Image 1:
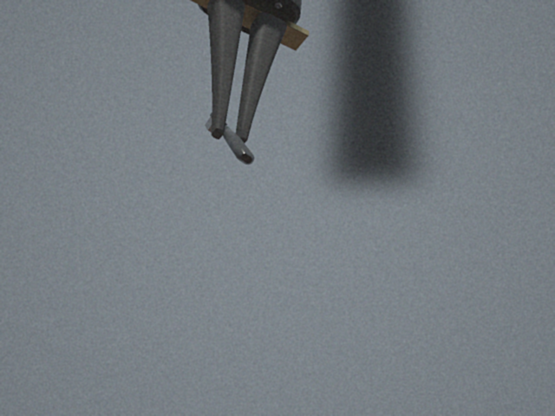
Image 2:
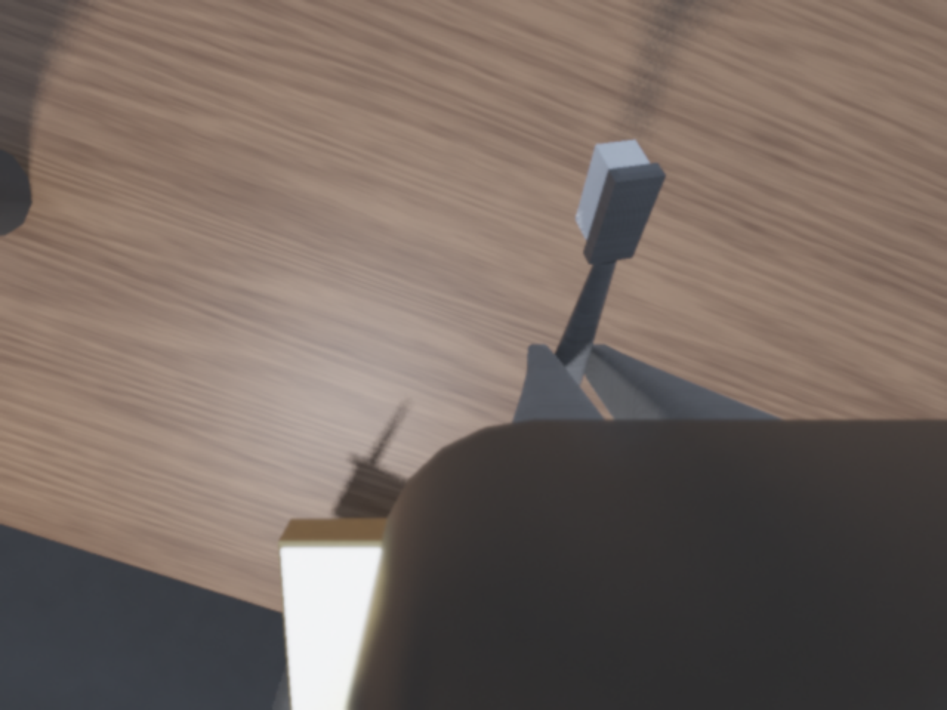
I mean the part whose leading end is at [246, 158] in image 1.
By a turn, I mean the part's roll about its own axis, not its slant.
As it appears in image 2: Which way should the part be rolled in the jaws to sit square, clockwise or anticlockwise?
Clockwise

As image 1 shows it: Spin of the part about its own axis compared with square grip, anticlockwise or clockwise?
Clockwise

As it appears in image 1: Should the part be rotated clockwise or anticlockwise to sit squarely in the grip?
Anticlockwise

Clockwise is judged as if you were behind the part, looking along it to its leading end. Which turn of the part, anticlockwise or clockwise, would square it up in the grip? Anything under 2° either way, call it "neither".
Clockwise
